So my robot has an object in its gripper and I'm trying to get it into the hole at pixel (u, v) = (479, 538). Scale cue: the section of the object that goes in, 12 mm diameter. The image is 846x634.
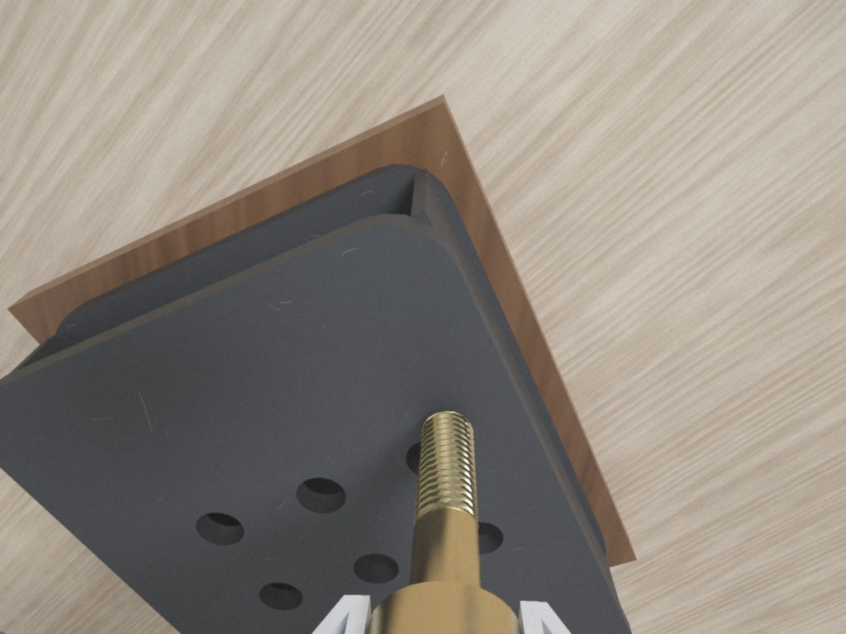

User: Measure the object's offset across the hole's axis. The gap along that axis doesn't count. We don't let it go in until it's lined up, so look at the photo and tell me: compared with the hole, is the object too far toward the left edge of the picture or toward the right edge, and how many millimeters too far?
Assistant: Toward the left edge, 6.3 mm
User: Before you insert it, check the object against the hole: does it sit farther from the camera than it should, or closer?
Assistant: Closer
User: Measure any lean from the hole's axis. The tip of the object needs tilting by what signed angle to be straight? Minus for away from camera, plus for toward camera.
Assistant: +5°
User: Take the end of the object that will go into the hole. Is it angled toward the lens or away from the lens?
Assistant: Away from the lens
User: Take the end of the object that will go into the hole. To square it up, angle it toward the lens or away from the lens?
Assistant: Toward the lens
